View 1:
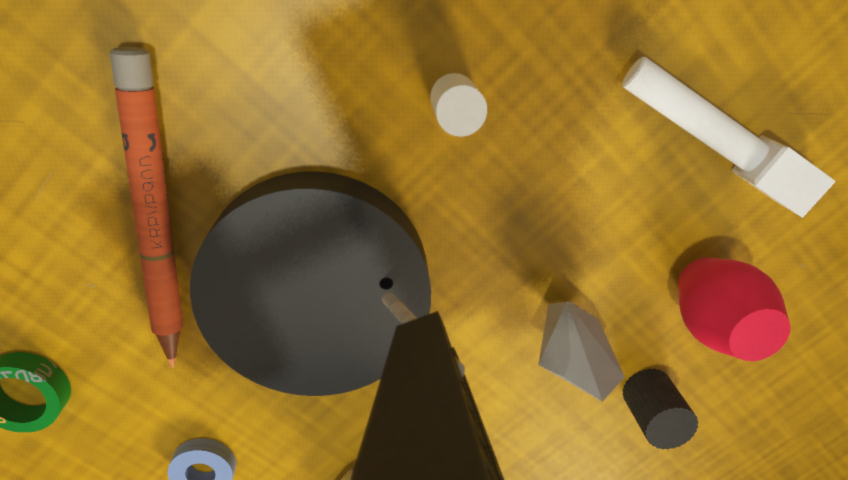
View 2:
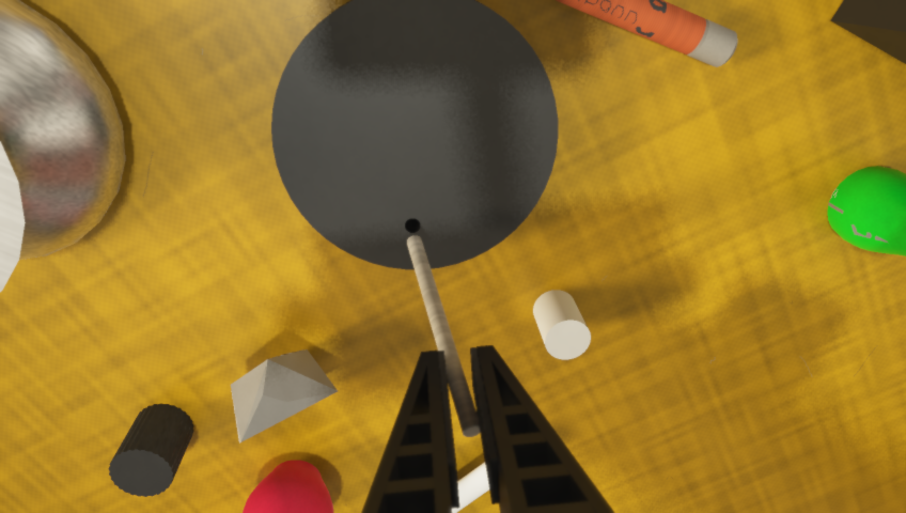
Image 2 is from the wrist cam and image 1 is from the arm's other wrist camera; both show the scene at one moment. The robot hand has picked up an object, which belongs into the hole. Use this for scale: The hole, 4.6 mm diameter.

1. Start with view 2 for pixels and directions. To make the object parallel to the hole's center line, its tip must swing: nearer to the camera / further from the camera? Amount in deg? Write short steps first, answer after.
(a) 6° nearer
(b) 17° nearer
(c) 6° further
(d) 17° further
Tip at (414, 240)
50 mm back along its center line: (457, 383)
If it were straight, that would be at (418, 336)
The difference has a component of 56.8 px further from the camera
At about 3.9 px/mm, that's 56.8 / 3.9 = 14.6 mm
Its tail end leans asin(14.6 / 50) = 17° that way, so its tip points nearer to the camera
Final answer: d

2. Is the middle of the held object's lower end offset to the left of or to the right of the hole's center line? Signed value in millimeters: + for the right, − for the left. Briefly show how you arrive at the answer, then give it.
Tip at (414, 240), hole at (412, 225)
Gap along the axis ≈ 10.0 mm
Pushed straight in, it lands at (413, 227)
Its miss has a component of 0.7 px to the right
Scale that way ≈ 3.43 px/mm
Offset = 0.7 / 3.43 = 0.2 mm
Final answer: 0.2

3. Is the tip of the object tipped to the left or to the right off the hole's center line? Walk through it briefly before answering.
Tip at (414, 240)
50 mm back along its center line: (457, 383)
If it were straight, that would be at (418, 336)
The difference has a component of 38.6 px to the right
At about 4.64 px/mm, that's 38.6 / 4.64 = 8.3 mm
Its tail end leans asin(8.3 / 50) = 10° that way, so its tip points to the left
Final answer: Left
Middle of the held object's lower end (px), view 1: (387, 298)
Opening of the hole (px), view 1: (386, 283)
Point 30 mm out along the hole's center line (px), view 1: (387, 334)
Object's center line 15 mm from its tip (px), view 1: (400, 311)
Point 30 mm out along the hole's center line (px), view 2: (414, 270)
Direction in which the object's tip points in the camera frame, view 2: [-0.24, -0.65, 0.72]
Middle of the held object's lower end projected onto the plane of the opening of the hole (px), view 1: (387, 282)

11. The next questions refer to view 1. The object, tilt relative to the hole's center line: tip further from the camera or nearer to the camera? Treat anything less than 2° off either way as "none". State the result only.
Further

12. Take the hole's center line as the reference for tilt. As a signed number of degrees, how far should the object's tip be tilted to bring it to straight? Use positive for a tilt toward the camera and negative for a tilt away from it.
+15°
